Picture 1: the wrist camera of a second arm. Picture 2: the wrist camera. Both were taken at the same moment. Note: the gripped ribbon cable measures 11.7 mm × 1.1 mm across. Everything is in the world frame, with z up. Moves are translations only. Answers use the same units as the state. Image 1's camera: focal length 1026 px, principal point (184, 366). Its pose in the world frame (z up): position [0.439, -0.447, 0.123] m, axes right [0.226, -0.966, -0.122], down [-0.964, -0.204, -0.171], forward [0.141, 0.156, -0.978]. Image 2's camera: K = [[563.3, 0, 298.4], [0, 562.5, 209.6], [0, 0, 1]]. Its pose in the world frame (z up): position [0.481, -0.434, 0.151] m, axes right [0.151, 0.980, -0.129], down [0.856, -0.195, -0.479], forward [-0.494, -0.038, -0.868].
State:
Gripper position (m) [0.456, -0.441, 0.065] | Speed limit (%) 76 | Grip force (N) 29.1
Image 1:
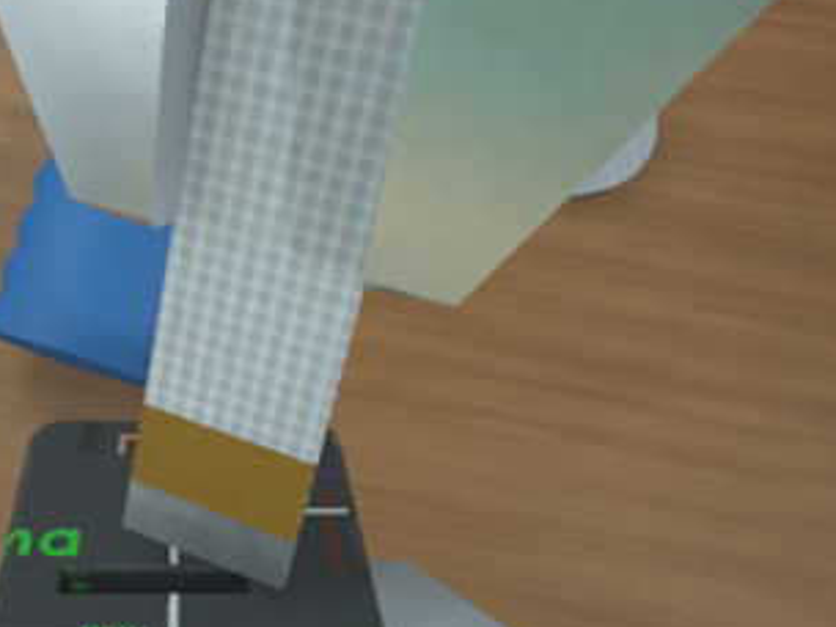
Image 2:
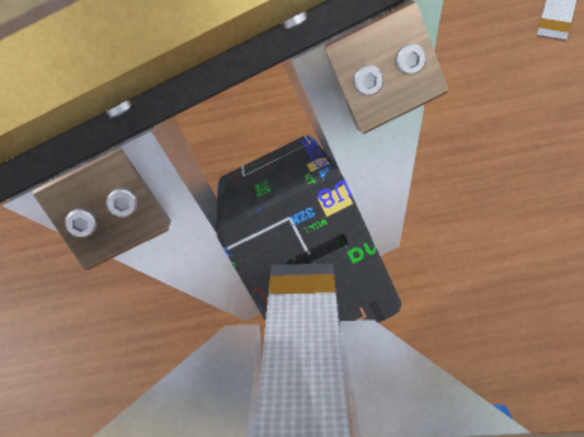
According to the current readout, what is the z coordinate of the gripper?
0.065
